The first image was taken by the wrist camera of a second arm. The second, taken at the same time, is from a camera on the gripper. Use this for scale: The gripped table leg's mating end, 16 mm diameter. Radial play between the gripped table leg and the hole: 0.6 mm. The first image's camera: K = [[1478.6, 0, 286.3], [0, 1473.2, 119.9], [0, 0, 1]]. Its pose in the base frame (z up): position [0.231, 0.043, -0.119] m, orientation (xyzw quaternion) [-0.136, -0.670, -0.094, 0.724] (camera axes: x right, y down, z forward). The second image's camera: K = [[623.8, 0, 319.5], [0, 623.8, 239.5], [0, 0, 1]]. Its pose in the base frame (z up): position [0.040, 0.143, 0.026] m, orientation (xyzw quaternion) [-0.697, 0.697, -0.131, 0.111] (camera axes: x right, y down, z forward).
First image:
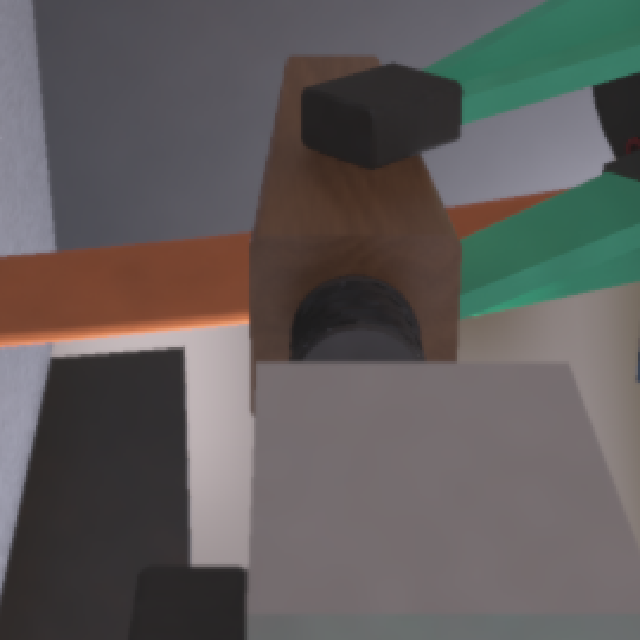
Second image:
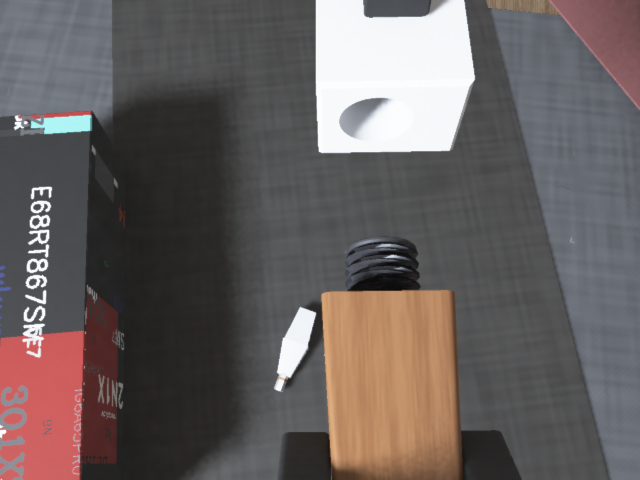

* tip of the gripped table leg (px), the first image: (359, 387)
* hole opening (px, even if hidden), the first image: (412, 550)
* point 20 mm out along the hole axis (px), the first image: (397, 437)
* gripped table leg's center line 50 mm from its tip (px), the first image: (343, 217)
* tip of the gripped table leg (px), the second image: (380, 249)
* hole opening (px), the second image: (376, 120)
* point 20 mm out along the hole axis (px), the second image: (380, 196)
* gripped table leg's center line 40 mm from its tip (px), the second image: (390, 442)
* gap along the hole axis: 31 mm
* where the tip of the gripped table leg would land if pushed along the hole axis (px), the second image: (374, 129)
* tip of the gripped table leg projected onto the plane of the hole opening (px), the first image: (375, 551)
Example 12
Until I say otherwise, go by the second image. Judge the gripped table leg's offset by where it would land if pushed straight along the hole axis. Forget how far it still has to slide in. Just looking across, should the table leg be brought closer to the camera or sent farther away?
closer
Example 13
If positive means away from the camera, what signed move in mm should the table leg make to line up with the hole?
-3 mm
